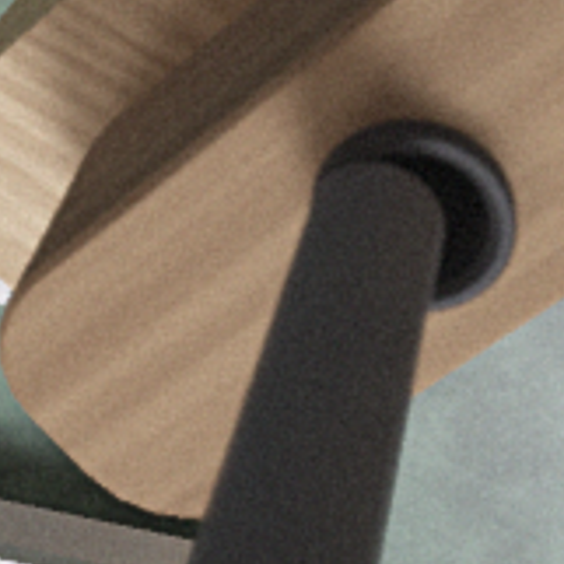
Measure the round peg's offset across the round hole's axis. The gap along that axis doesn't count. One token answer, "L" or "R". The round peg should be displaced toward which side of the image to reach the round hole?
R

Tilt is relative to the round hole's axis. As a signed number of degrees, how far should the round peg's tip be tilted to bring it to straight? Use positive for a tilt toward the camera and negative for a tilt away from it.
-5°

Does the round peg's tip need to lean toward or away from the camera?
It needs to lean away from the camera.

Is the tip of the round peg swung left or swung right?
It's swung right.

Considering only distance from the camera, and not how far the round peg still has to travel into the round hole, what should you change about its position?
Move it farther from the camera

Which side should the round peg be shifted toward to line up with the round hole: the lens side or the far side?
the far side
